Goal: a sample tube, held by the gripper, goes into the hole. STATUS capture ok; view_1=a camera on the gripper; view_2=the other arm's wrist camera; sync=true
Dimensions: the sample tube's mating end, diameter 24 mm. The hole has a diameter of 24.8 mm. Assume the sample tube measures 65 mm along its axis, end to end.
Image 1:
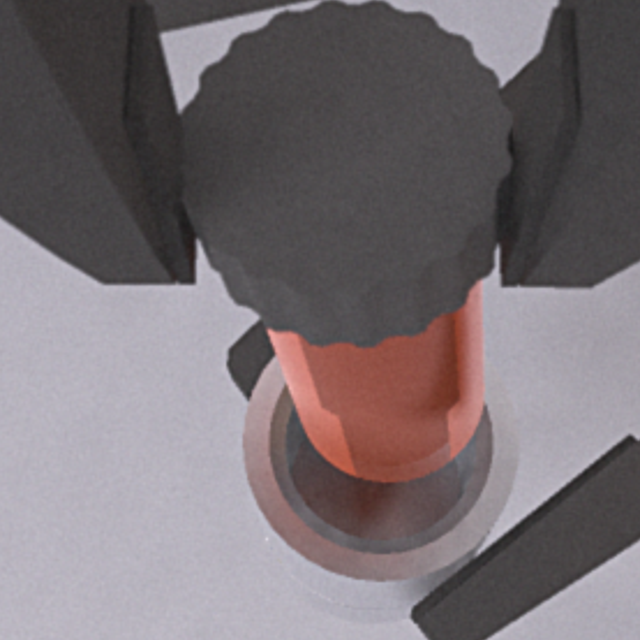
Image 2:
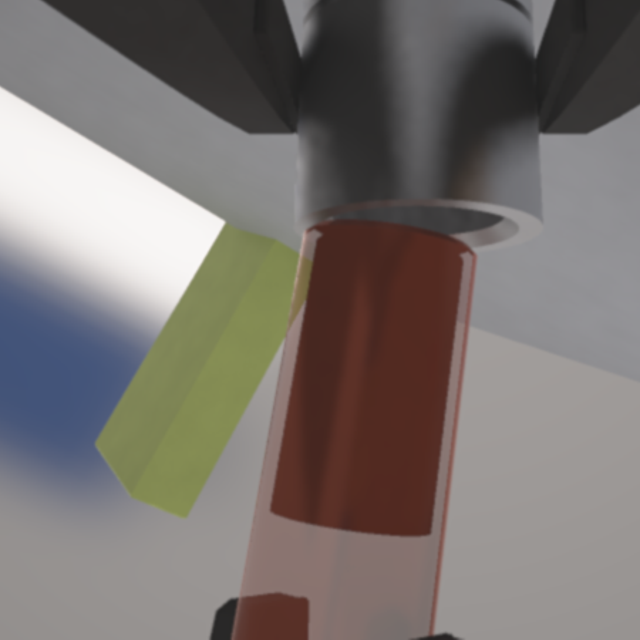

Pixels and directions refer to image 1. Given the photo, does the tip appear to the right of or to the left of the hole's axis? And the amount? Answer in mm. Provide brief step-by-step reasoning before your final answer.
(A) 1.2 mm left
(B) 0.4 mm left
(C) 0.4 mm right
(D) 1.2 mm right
Tip at [390, 393], hole at [381, 439]
Gap along the axis ≈ 2.1 mm
Pushed straight in, it lands at [390, 397]
Its miss has a component of 9.3 px to the right
Scale that way ≈ 7.75 px/mm
Offset = 9.3 / 7.75 = 1.2 mm
So: D
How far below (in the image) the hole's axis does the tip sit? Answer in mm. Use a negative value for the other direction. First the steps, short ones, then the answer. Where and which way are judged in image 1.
Tip at [390, 393], hole at [381, 439]
Gap along the axis ≈ 2.1 mm
Pushed straight in, it lands at [390, 397]
Its miss has a component of 42.6 px toward the top of the picture
Scale that way ≈ 7.63 px/mm
Offset = 42.6 / 7.63 = 5.6 mm
So: -5.6
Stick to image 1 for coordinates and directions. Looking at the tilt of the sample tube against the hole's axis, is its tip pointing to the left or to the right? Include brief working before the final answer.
Tip at [390, 393]
50 mm back along its center line: [357, 217]
If it were straight, that would be at [409, 261]
The difference has a component of 51.9 px to the left
At about 10.35 px/mm, that's 51.9 / 10.35 = 5.0 mm
Its back end leans asin(5.0 / 50) = 6° that way, so its tip points to the right
So: Right
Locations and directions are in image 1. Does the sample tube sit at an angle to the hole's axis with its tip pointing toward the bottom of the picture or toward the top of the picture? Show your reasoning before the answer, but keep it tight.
Tip at [390, 393]
50 mm back along its center line: [357, 217]
If it were straight, that would be at [409, 261]
The difference has a component of 45.5 px toward the top of the picture
At about 9.73 px/mm, that's 45.5 / 9.73 = 4.7 mm
Its back end leans asin(4.7 / 50) = 5° that way, so its tip points toward the bottom of the picture
So: Down
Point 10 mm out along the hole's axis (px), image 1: [383, 421]
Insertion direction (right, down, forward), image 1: [-0.02, 0.36, 0.93]
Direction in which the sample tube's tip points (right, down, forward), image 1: [0.08, 0.44, 0.89]
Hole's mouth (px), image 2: [418, 231]
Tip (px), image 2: [391, 238]
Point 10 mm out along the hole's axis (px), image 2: [418, 301]
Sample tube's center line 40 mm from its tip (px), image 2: [345, 555]
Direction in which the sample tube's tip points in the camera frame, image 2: [0.14, -0.94, 0.31]
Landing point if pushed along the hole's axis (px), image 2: [391, 224]
